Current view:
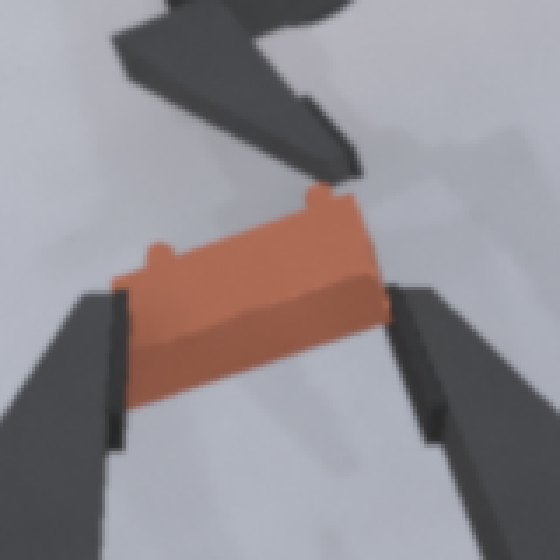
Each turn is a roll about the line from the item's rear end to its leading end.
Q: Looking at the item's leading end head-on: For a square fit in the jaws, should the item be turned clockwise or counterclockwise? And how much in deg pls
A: 23° counterclockwise
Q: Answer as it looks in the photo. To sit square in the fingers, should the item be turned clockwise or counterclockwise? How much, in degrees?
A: 23° clockwise
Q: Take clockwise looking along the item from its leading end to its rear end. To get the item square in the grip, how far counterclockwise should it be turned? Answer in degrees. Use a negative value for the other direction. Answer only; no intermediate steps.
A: 23
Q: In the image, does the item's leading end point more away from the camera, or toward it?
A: away
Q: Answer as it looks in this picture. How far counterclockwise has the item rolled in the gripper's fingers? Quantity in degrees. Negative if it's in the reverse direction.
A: 23
